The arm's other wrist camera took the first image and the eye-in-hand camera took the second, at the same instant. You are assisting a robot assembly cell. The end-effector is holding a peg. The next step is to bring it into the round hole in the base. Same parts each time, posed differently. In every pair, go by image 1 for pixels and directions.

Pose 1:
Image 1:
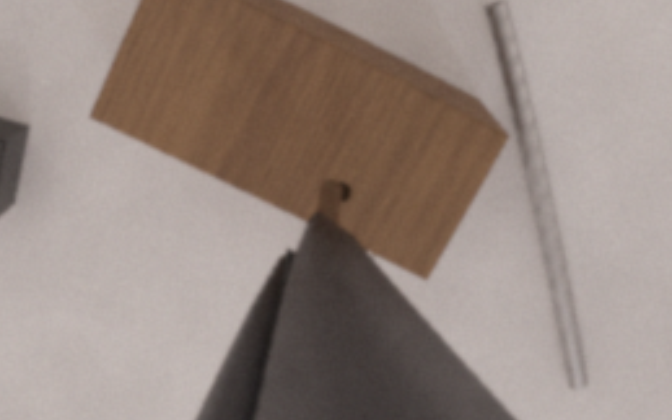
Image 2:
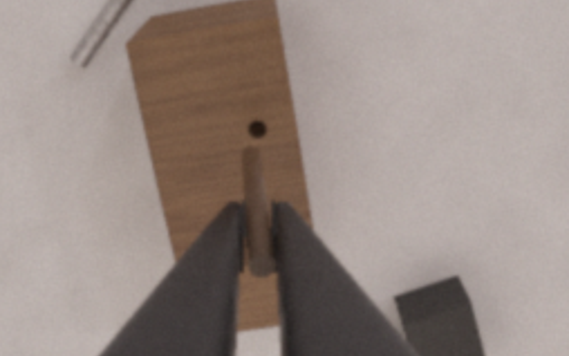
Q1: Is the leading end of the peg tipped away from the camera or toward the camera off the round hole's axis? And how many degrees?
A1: 1.9° toward
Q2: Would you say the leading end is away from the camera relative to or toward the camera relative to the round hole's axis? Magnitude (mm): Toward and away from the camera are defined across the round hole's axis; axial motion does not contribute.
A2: 3.1 mm toward
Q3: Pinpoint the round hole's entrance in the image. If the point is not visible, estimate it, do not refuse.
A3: (340, 192)
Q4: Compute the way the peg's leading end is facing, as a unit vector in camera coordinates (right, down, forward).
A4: [0.06, -0.36, 0.93]

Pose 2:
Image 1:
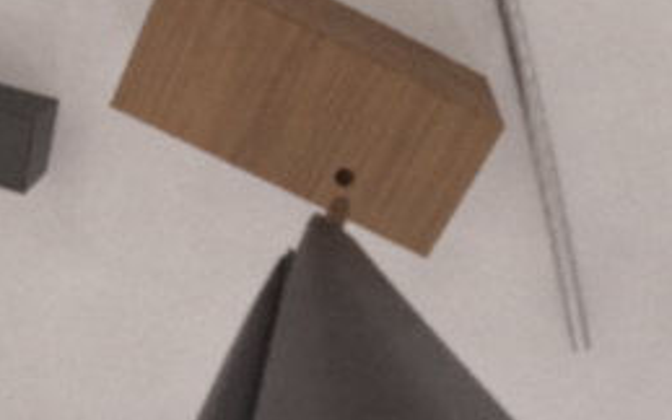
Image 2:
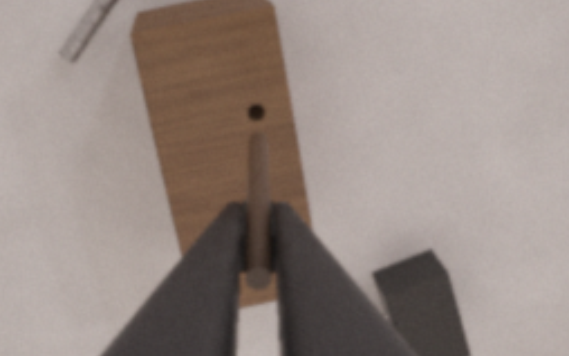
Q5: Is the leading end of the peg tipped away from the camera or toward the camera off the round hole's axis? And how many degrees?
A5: 8.8° away
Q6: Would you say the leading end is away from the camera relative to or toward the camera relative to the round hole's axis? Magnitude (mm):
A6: 2.1 mm toward
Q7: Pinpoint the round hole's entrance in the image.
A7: (344, 177)
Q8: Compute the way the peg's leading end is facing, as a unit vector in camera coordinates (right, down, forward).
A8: [0.12, -0.27, 0.96]

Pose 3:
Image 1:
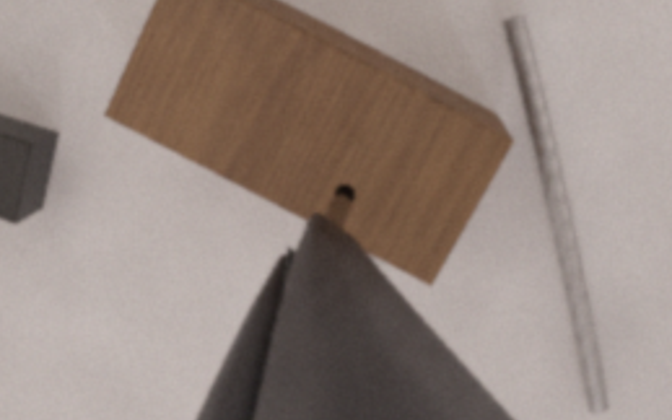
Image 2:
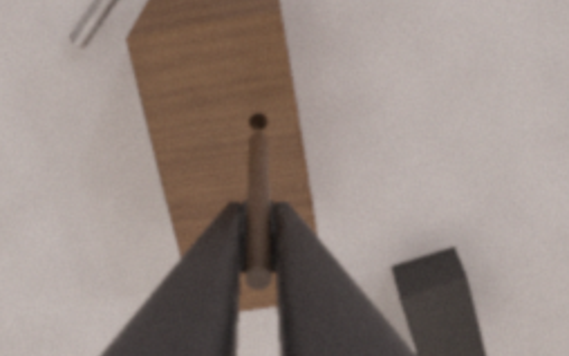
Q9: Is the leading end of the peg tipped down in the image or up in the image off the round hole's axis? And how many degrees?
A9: 0.0°
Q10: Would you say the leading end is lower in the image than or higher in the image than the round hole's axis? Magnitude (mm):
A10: 0.0 mm
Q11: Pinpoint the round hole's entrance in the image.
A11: (345, 194)
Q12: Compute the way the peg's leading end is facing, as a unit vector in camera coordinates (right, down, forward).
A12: [0.12, -0.27, 0.96]

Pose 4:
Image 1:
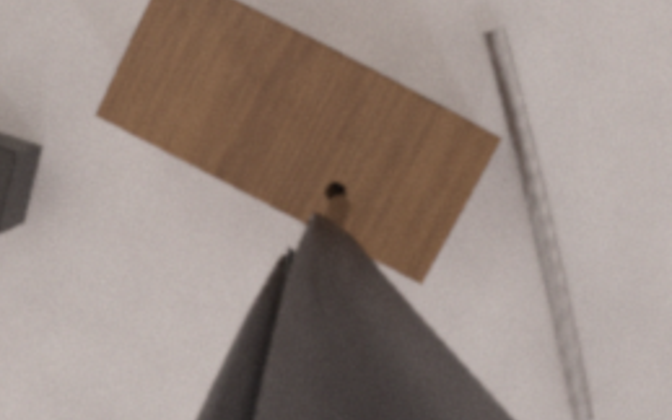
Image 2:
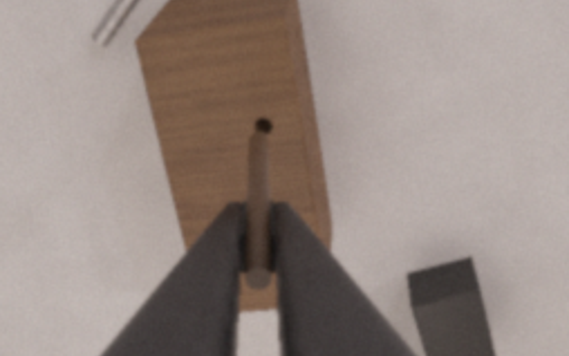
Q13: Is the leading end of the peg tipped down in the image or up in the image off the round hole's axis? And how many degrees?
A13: 4.5° up
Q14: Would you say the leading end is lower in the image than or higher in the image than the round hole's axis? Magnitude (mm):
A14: 1.1 mm lower
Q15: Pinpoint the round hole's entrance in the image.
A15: (335, 192)
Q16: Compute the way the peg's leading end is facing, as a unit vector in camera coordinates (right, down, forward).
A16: [0.12, -0.27, 0.96]

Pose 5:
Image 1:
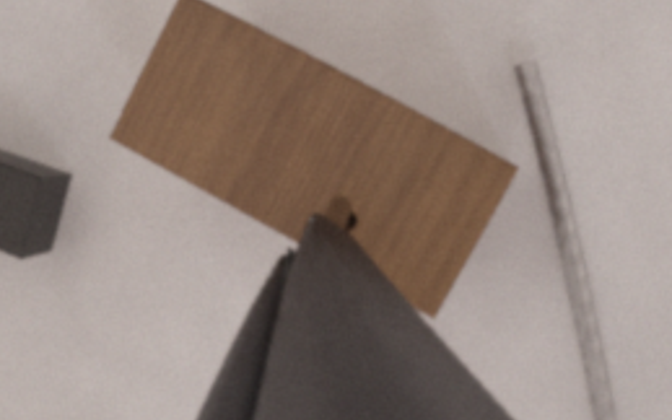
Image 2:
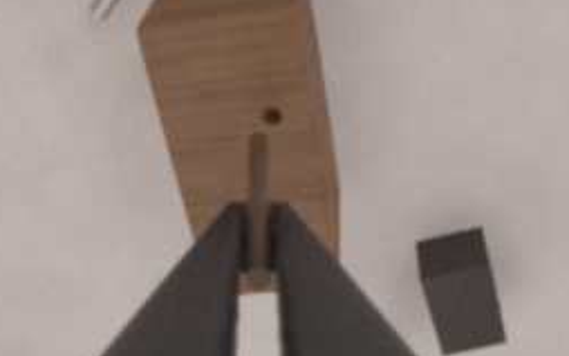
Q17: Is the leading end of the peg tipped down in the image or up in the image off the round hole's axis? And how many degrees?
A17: 8.8° up
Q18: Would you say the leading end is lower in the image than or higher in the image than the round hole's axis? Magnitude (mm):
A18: 3.6 mm higher
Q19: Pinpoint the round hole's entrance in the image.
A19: (346, 220)
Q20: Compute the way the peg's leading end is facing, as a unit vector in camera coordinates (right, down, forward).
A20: [0.12, -0.27, 0.96]

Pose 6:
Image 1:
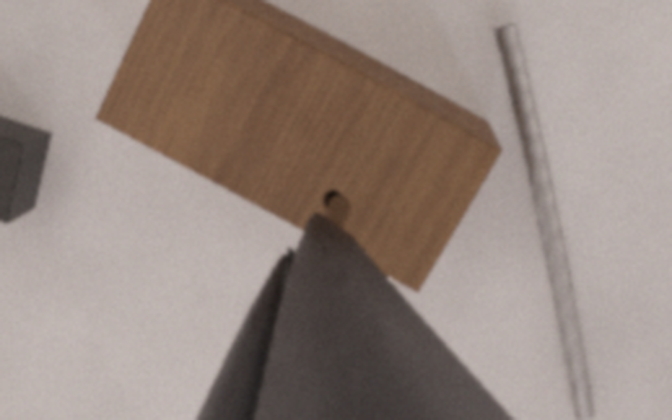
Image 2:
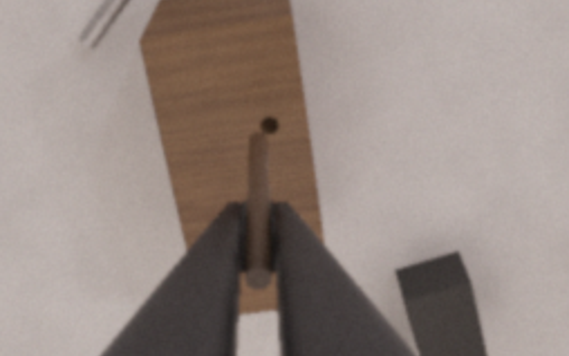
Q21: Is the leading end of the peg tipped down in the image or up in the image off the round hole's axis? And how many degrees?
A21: 0.0°
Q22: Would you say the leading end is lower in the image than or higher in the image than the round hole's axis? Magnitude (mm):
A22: 1.5 mm higher
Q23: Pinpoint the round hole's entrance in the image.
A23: (333, 200)
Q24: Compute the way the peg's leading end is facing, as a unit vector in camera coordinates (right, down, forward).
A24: [0.12, -0.27, 0.96]
